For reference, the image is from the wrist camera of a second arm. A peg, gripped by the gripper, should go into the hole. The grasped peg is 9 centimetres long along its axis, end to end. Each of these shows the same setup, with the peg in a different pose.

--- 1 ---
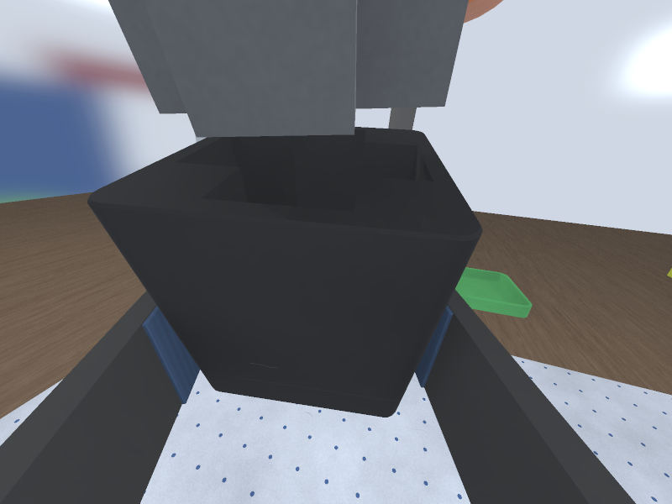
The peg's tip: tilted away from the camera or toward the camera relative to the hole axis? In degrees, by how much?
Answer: away, 1.9°
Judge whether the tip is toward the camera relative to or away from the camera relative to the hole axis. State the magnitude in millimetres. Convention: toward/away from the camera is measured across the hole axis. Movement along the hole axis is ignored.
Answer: toward, 2.5 mm
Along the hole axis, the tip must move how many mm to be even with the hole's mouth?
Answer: 8.5 mm

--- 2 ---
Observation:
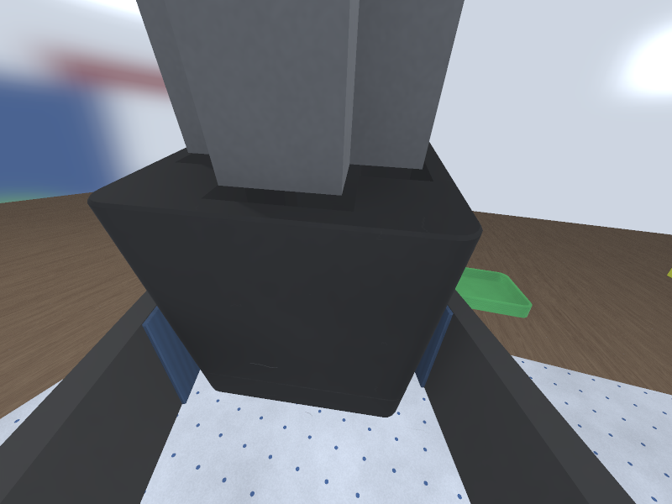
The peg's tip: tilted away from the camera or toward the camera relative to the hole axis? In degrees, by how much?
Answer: 0.0°
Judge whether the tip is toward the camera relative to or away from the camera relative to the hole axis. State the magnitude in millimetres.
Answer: 0.0 mm
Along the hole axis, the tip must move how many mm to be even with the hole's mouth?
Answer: 1.1 mm

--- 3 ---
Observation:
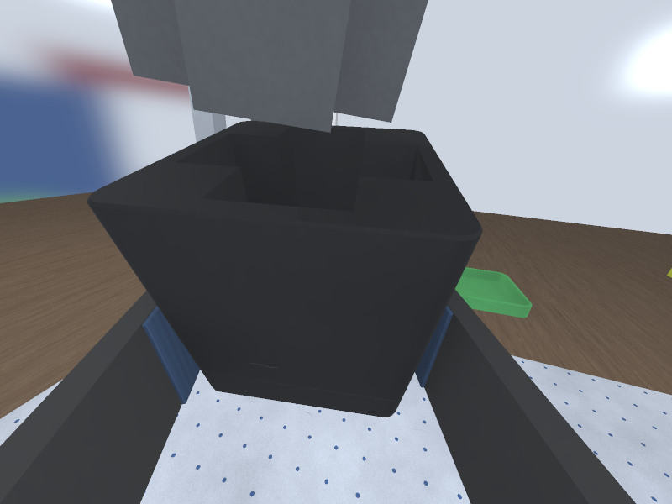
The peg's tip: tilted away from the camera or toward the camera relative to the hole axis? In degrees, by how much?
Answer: away, 3.8°
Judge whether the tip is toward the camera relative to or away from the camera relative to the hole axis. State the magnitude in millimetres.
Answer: away, 4.6 mm
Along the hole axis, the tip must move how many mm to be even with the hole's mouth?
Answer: 8.7 mm

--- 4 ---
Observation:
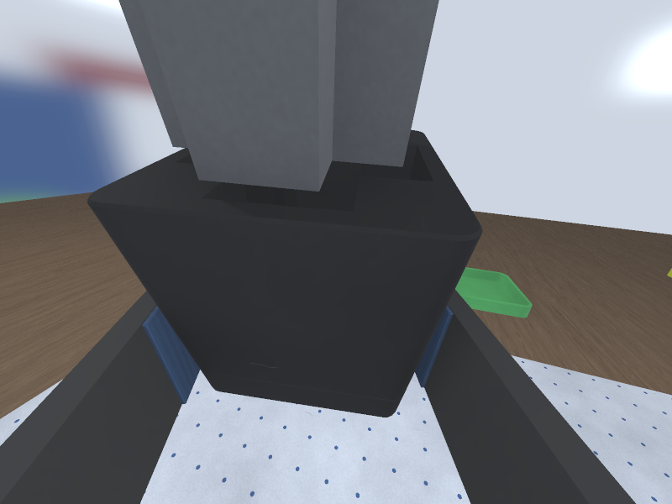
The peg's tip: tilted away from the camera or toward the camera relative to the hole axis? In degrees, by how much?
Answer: away, 1.0°
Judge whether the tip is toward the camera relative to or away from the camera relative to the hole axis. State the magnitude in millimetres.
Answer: away, 1.2 mm
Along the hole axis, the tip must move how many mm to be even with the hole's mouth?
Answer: 1.4 mm

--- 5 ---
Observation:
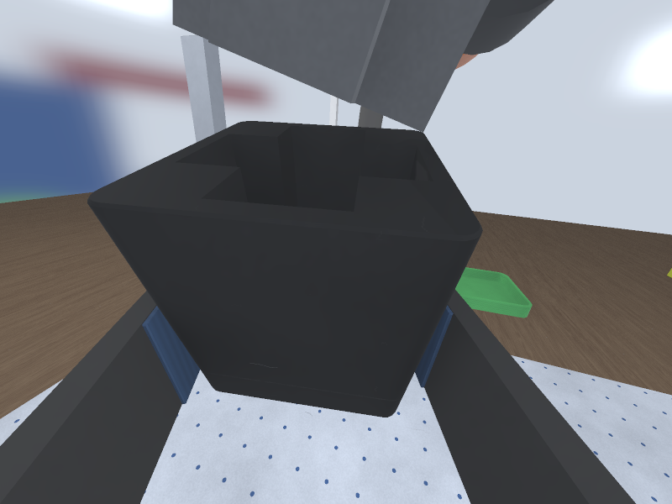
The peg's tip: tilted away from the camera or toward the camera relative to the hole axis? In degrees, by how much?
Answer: toward, 3.5°
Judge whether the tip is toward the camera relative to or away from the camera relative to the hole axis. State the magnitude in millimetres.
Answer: away, 3.2 mm
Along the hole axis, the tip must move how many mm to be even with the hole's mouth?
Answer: 9.9 mm

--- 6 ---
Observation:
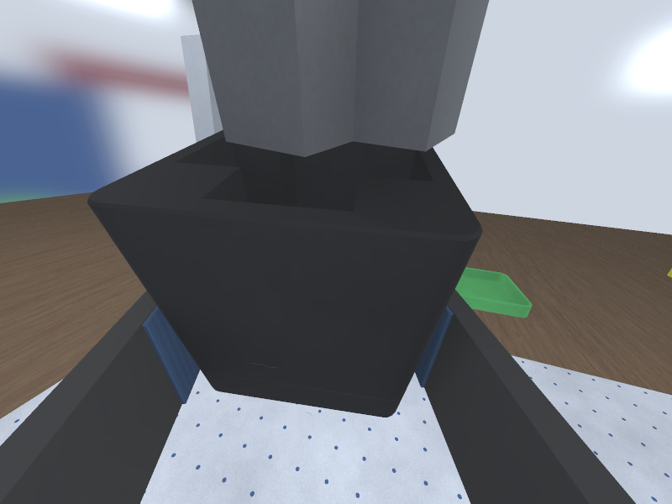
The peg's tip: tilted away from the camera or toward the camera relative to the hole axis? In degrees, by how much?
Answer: toward, 3.5°
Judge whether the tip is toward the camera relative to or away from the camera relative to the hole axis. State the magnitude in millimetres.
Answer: away, 3.0 mm
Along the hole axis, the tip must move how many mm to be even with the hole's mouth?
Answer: 3.4 mm

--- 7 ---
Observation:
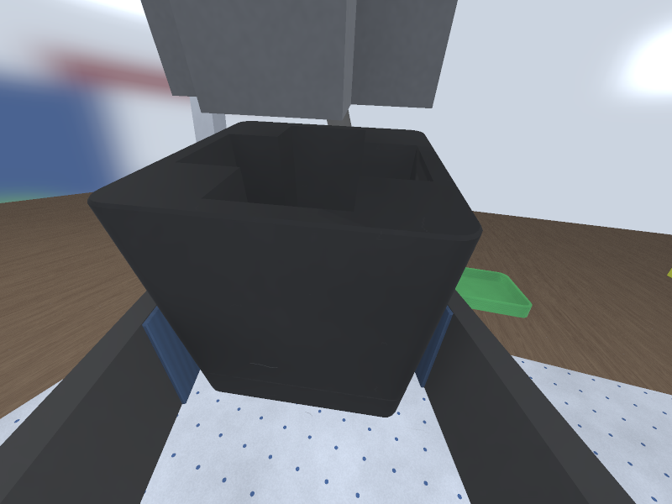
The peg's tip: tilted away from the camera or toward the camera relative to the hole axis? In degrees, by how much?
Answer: 0.0°
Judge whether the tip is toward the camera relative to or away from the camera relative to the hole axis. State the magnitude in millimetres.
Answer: away, 1.3 mm
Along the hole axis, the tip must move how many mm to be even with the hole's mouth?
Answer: 8.6 mm

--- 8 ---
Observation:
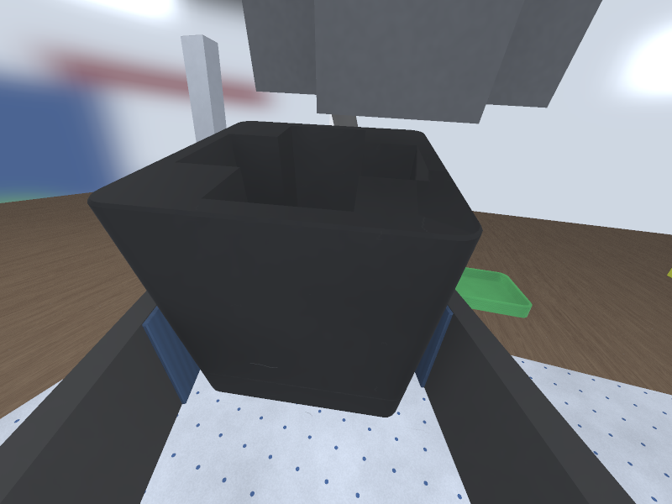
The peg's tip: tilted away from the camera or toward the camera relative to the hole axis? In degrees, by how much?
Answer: away, 1.8°
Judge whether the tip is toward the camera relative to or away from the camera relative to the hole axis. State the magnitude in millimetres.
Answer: toward, 0.8 mm
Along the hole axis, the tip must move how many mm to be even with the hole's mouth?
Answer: 9.8 mm
